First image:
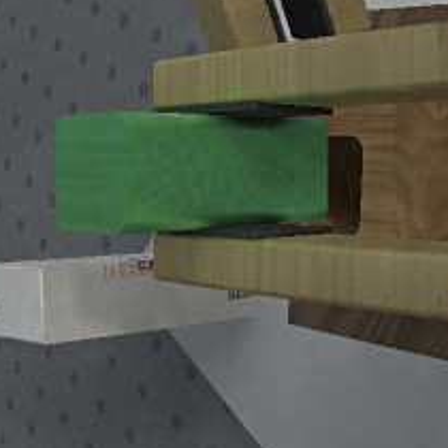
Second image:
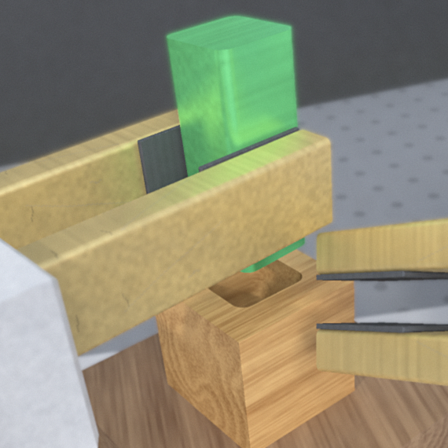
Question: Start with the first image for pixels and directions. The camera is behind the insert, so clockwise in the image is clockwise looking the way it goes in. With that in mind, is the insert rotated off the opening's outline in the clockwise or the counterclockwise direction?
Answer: It's rotated off in the counterclockwise direction.
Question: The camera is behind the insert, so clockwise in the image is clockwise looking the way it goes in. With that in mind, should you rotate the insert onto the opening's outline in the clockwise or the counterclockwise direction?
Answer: Rotate it in the clockwise direction.
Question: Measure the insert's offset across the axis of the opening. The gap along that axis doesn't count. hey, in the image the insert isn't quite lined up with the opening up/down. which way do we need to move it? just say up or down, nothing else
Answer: down
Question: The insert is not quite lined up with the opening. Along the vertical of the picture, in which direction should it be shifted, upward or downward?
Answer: Downward
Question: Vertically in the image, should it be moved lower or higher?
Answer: Lower
